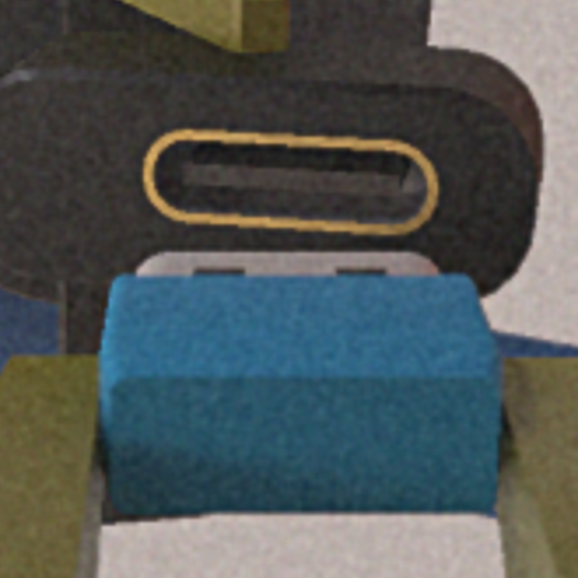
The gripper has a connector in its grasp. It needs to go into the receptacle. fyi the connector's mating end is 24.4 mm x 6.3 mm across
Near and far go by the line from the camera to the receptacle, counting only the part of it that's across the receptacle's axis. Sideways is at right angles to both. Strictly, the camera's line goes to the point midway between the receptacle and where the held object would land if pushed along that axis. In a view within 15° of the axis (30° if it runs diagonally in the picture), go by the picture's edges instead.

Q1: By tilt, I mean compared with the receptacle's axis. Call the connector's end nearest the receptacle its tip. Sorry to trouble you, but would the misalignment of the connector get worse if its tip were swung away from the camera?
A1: Yes
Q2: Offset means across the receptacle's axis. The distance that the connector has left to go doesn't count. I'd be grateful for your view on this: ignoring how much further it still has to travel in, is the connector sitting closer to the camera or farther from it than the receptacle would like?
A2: farther
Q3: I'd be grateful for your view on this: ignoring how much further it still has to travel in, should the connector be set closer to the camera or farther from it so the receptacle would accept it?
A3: closer
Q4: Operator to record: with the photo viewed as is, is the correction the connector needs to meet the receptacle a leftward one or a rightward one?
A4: Leftward
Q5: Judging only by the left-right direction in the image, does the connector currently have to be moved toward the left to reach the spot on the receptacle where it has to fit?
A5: Yes
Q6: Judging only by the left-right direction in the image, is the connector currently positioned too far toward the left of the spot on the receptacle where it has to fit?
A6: No
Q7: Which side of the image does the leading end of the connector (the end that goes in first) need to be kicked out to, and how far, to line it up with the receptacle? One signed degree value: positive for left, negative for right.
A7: -9°
